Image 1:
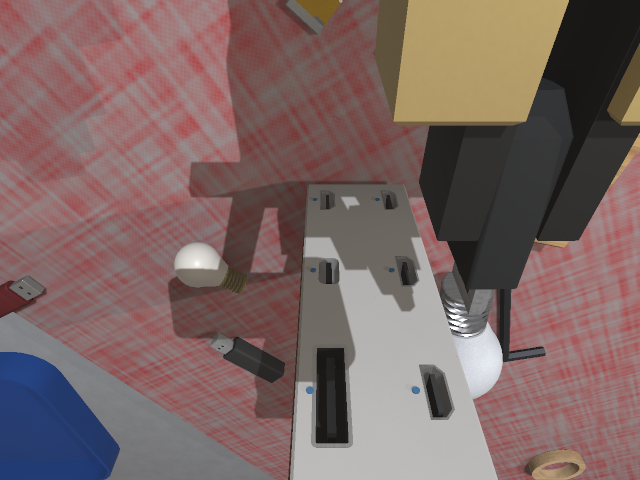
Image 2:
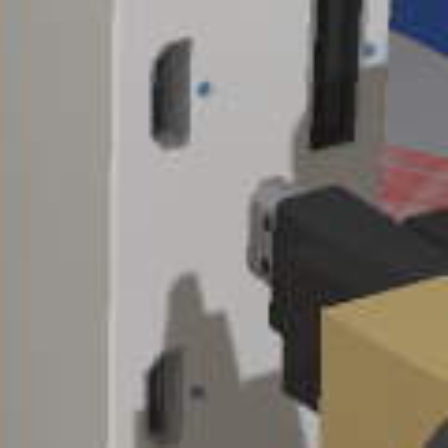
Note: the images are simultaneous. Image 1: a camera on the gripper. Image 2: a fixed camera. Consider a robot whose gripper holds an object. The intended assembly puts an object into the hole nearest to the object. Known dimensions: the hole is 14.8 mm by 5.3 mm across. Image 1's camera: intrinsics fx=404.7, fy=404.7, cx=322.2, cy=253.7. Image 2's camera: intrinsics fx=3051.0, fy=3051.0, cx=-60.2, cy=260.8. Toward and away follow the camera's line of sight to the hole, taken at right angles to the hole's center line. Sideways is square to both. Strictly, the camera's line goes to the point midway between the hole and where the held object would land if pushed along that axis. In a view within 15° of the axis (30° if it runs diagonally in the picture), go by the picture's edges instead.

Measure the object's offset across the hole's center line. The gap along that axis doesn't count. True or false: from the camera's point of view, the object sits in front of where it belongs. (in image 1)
False
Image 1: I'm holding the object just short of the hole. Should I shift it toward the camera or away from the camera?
I should shift it toward the camera.
